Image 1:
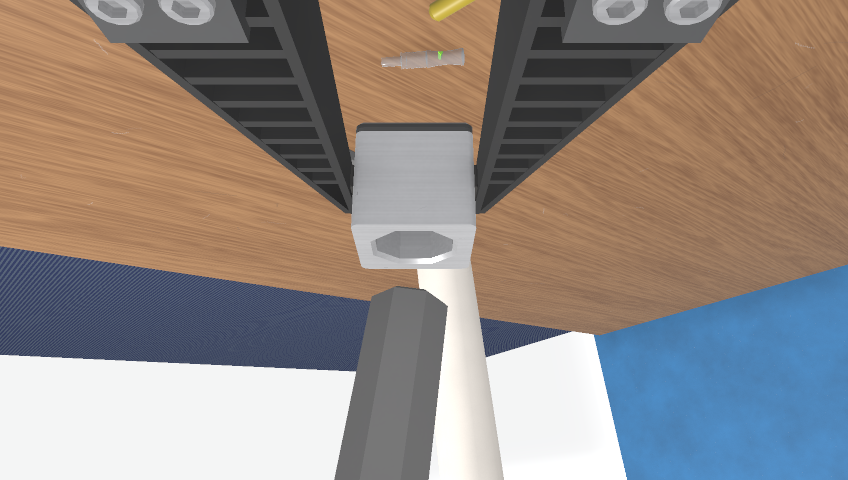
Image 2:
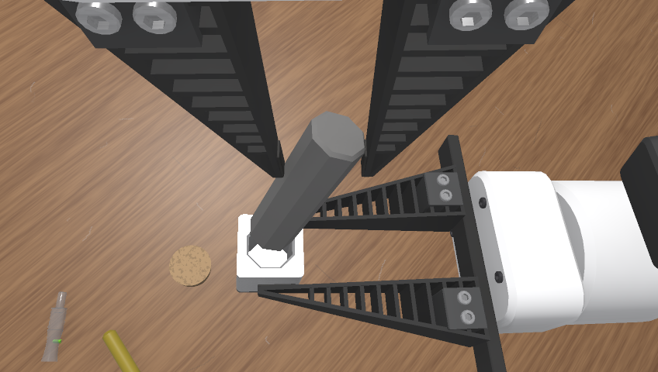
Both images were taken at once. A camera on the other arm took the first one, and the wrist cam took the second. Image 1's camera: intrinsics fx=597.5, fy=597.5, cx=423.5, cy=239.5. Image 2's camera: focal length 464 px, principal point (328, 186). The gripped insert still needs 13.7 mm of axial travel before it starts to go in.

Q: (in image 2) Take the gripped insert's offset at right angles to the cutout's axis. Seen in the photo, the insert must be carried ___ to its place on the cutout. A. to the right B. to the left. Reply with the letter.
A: A
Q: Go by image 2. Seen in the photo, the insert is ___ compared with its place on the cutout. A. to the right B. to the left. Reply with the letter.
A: B
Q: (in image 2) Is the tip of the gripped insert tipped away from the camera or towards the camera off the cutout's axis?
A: Towards
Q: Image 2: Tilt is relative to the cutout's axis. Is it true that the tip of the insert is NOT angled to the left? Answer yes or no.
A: no
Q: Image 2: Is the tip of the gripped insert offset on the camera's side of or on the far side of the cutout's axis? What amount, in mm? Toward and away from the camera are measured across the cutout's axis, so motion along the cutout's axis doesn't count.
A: Far side, 0.8 mm
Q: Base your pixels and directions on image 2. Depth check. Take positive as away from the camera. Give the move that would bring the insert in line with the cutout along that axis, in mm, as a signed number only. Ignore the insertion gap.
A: -0.8
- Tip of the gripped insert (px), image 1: (409, 305)
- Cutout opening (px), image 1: (414, 248)
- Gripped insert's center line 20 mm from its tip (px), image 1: (397, 386)
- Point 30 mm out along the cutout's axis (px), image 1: (413, 376)
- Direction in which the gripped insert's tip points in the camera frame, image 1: [0.12, -0.78, 0.61]
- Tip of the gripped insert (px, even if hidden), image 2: (270, 231)
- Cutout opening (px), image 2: (270, 245)
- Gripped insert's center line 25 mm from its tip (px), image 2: (293, 199)
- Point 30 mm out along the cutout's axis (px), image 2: (276, 218)
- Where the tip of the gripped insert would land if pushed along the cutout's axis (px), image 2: (268, 242)
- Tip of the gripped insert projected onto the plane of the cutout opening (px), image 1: (410, 250)
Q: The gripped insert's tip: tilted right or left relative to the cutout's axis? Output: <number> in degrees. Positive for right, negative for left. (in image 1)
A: 7.1
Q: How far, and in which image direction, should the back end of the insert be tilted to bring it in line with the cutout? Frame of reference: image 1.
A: 7.1° to the right
